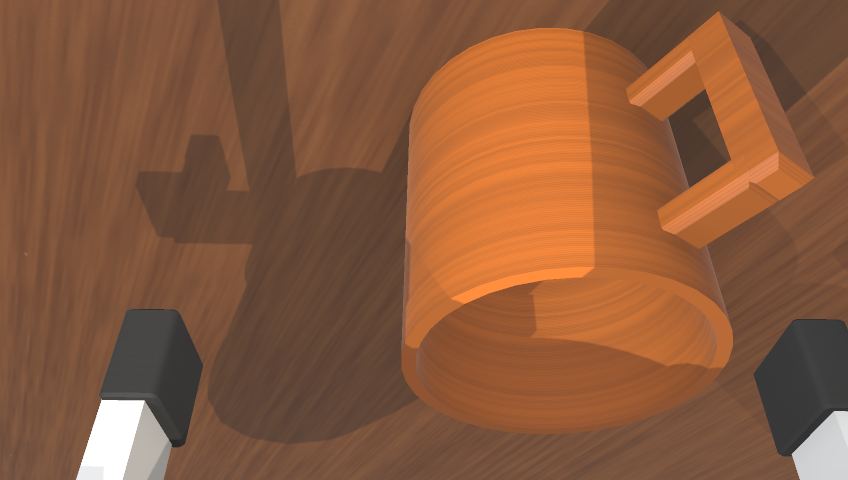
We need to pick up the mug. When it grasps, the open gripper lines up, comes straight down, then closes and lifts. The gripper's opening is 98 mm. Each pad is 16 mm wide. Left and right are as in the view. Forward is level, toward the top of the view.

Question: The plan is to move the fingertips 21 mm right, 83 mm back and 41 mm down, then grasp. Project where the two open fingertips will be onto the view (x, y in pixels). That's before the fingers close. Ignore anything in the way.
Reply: (365, 367) and (698, 372)

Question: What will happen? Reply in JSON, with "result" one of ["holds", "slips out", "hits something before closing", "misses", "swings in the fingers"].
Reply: {"result": "slips out"}

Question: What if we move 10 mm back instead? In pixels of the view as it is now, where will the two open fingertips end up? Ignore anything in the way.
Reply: (206, 367) and (750, 375)

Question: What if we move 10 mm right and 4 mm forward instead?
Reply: (246, 325) and (840, 334)
